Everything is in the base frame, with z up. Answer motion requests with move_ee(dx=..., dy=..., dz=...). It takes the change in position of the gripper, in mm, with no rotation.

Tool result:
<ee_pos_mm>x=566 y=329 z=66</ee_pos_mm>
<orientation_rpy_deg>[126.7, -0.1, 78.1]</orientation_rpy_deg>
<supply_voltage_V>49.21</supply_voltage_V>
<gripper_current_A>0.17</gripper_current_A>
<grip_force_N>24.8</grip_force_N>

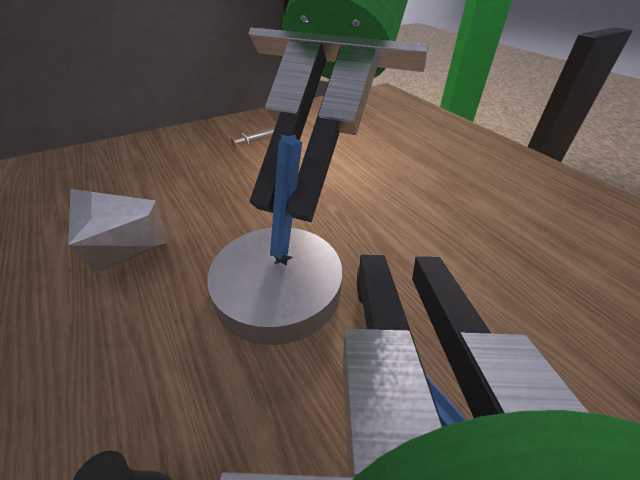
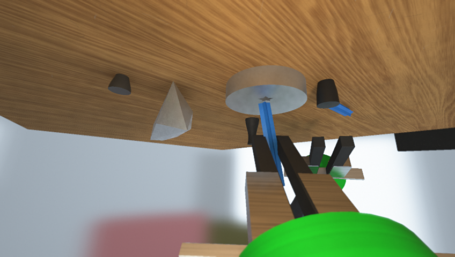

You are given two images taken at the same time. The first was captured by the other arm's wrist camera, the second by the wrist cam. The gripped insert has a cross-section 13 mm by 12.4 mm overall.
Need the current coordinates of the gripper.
x=566 y=329 z=66
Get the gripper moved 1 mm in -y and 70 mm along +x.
move_ee(dx=70, dy=-1, dz=0)
